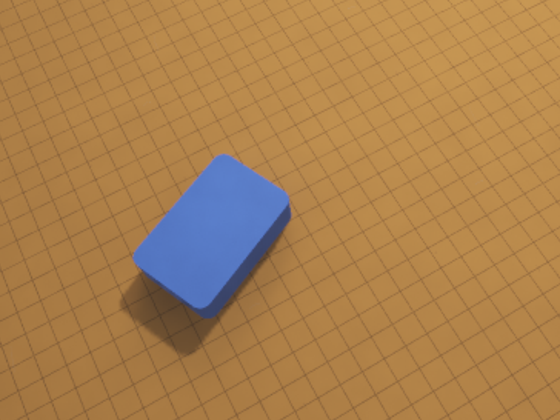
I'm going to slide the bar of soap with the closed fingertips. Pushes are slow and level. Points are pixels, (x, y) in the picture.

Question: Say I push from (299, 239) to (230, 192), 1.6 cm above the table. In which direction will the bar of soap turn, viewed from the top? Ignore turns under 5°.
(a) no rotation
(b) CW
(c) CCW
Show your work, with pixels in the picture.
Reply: In the picture, it goes mostly left.
The center of mass is at (215, 234).
The push's line passes above the center of mass.
Pushing left, above the center of mass, turns it counterclockwise.
Answer: c
